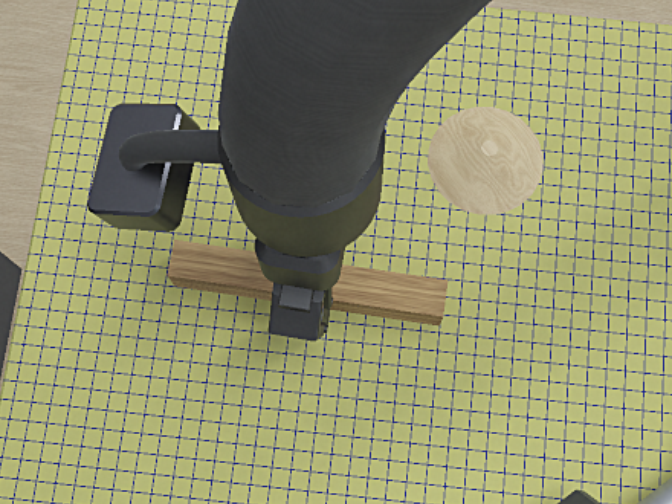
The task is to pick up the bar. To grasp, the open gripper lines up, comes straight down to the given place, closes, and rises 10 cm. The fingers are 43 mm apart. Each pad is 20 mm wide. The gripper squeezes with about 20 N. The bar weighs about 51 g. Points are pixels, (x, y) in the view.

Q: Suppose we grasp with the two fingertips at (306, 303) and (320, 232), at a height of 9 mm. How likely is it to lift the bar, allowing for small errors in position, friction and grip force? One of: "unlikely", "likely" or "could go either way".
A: could go either way
